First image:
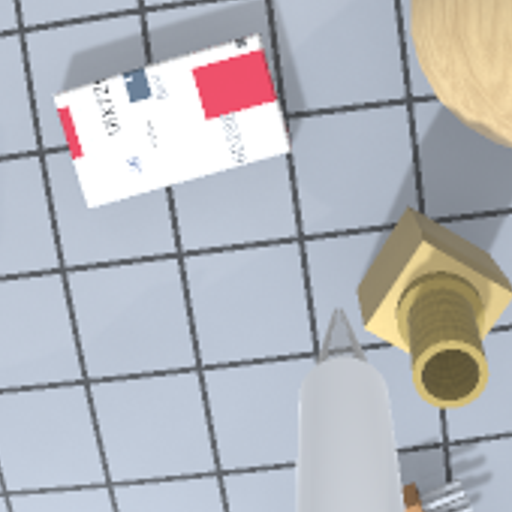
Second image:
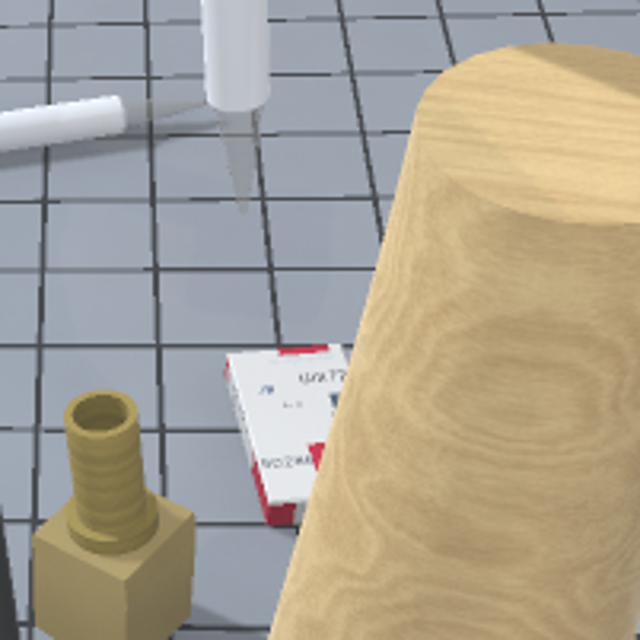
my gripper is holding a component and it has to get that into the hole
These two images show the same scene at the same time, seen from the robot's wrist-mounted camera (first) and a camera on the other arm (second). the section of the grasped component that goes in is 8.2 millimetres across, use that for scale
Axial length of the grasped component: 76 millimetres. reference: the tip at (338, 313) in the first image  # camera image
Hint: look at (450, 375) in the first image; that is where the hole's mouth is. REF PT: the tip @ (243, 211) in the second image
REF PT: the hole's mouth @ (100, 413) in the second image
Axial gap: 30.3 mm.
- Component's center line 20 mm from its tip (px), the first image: (342, 381)
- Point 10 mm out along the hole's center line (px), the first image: (455, 402)
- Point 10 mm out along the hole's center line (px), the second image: (95, 370)
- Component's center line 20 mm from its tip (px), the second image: (239, 114)
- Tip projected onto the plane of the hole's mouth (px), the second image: (248, 348)
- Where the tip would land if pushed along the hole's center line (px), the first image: (342, 239)
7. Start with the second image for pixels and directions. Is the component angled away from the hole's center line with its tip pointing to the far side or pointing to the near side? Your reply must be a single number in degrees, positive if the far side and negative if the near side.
3
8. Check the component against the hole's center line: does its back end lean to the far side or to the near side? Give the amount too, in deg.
3° to the near side
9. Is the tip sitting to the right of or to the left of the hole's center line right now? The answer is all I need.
Right
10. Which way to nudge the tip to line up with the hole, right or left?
Left
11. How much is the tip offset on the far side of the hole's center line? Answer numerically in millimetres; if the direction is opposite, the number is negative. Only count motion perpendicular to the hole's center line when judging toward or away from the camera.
15.2
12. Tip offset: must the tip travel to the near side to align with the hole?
Yes
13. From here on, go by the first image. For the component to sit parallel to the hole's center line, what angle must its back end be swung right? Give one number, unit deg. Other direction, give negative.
-3
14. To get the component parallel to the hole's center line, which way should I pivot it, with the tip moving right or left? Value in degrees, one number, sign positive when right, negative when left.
3
